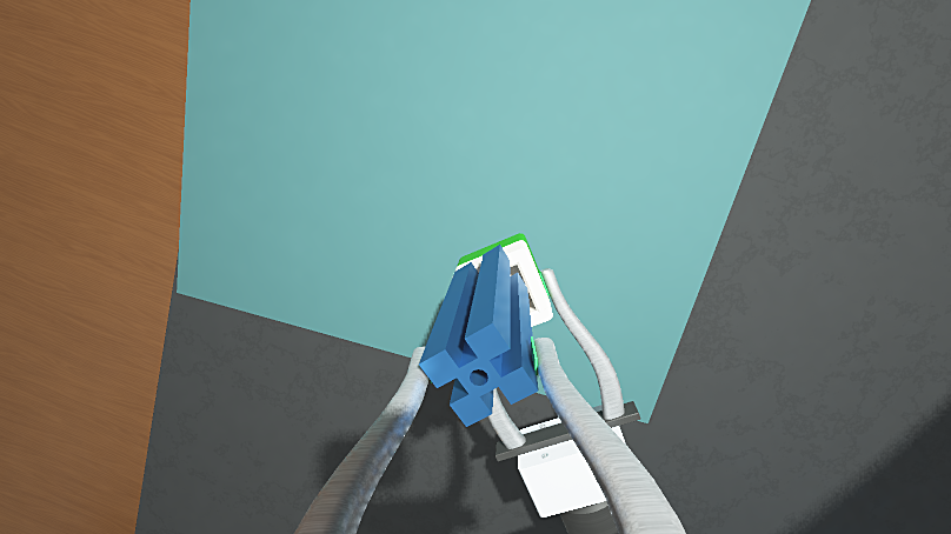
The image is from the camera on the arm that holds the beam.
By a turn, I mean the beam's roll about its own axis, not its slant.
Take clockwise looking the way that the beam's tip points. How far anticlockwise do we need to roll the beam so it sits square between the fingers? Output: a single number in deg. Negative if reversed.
-28
